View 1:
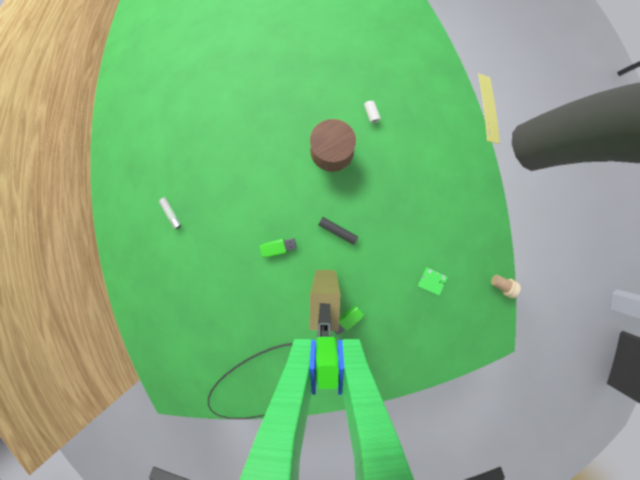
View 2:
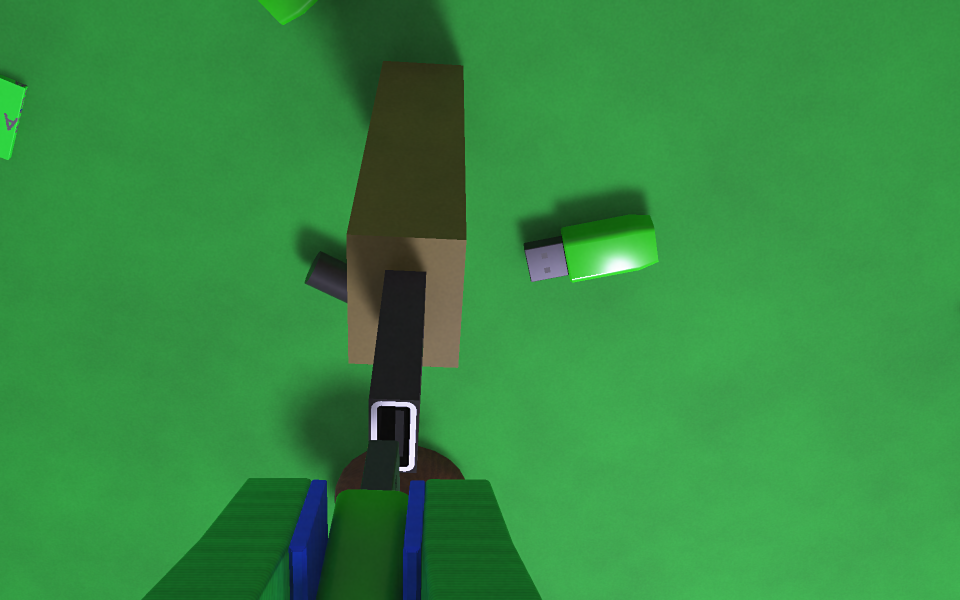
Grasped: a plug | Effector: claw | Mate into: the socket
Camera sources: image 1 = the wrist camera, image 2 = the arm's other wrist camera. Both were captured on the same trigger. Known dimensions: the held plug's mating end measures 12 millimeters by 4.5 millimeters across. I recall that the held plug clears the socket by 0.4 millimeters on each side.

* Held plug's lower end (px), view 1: [325, 339]
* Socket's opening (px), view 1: [324, 333]
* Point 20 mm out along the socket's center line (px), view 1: [323, 348]
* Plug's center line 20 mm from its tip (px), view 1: [326, 356]
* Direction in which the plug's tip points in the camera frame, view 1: [-0.04, -0.04, 1.00]
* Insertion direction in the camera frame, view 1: [0.00, -0.04, 1.00]
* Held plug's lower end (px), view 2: [384, 469]
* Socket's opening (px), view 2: [393, 437]
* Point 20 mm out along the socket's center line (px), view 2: [385, 531]
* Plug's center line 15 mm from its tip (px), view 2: [373, 544]
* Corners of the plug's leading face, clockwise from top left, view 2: [368, 438], [399, 439], [400, 498], [371, 497]
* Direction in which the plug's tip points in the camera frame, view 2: [0.02, -0.54, 0.84]
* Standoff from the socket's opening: 8 mm
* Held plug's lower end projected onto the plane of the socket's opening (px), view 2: [388, 435]
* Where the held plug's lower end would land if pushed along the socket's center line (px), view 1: [325, 334]
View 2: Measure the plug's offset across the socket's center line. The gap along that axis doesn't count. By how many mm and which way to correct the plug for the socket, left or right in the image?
1 mm right
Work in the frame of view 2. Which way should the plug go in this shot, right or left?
It should go right.
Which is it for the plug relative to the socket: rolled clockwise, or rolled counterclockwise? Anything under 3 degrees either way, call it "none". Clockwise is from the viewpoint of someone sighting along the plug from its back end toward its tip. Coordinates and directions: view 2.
none
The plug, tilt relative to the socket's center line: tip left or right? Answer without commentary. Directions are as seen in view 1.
Left
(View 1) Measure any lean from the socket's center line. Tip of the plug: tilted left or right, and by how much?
Left by 2°
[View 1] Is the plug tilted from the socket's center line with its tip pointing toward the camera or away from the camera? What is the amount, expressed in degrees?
0 degrees
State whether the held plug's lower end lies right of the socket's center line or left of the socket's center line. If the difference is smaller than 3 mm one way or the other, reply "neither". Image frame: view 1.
neither
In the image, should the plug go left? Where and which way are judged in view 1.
Yes
